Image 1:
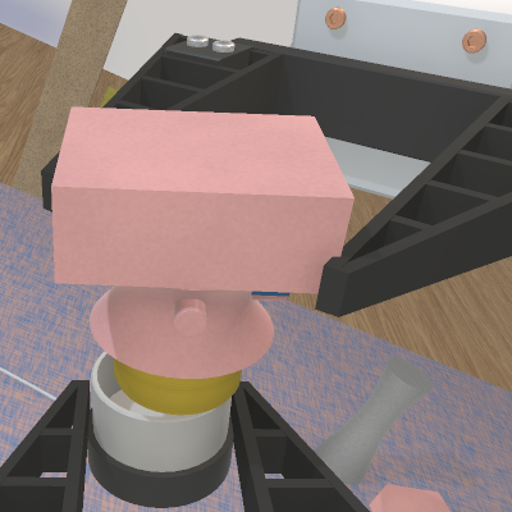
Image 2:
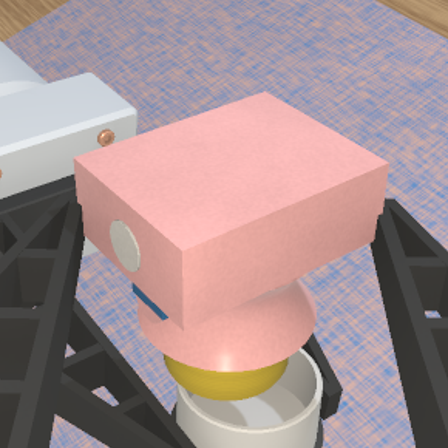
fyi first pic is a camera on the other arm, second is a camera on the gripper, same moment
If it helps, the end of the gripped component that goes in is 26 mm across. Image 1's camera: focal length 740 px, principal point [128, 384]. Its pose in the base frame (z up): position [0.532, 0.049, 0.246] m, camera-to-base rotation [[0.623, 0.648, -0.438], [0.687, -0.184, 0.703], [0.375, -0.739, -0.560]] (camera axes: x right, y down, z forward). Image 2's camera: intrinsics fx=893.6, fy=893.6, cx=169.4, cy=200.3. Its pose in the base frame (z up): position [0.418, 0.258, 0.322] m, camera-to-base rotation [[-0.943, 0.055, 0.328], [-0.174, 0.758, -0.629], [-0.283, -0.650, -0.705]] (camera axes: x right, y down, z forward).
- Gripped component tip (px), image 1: [176, 375]
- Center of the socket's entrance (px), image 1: [162, 373]
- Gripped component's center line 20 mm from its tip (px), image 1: [184, 292]
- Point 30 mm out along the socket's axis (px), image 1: [167, 248]
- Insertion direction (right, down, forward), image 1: [0.00, 0.78, 0.63]
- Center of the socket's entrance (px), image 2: [249, 376]
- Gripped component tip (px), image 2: [225, 357]
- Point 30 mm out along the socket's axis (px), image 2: [257, 260]
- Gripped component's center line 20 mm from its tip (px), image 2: [227, 282]
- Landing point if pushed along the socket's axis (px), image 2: [225, 368]
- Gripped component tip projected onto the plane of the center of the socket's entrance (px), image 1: [175, 387]
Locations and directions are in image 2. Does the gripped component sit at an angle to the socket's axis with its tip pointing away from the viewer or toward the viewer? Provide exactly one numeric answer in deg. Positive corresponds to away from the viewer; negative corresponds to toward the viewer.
+1
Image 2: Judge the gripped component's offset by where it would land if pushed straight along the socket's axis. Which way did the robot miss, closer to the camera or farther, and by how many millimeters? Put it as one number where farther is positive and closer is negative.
+1.8 mm
